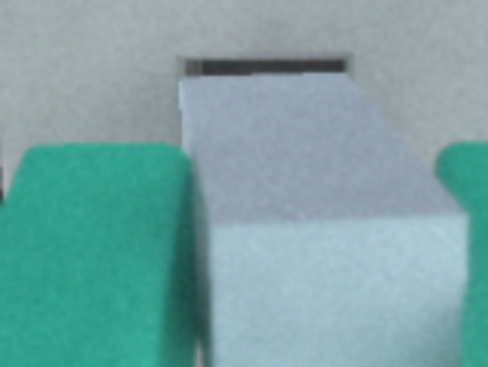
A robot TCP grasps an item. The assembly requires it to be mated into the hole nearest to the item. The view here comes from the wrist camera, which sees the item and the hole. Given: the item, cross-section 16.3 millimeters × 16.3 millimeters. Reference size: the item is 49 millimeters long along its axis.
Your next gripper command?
Tilt the item's back end 8 degrees to the left, pivoting on its tip. Then guide it straight in.
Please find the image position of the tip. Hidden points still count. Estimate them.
(264, 155)
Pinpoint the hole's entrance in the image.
(266, 140)
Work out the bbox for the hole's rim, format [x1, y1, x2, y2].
[183, 60, 347, 217]
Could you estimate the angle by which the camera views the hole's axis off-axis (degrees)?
14 degrees
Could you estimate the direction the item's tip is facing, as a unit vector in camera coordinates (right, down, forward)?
[-0.14, -0.26, 0.96]
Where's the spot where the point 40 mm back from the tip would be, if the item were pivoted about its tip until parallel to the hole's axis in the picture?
(245, 294)
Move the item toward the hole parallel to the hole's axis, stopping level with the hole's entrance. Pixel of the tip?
(266, 140)
